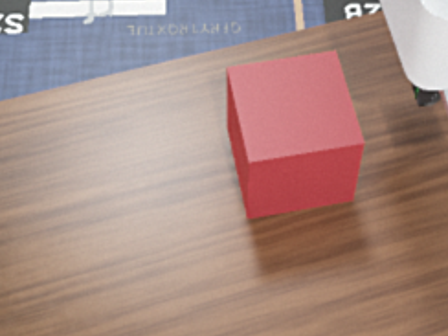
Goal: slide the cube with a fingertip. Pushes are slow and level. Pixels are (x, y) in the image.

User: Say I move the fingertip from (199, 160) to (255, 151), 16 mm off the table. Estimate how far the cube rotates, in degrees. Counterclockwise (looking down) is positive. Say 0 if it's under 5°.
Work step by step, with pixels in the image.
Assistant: In the image, it goes mostly right.
The center of mass is at (291, 135). Projected to the push's height, it's at (290, 145).
The push's line passes through the center of mass.
Pushing right, through the center of mass, slides it with almost no turn.
Answer: 0
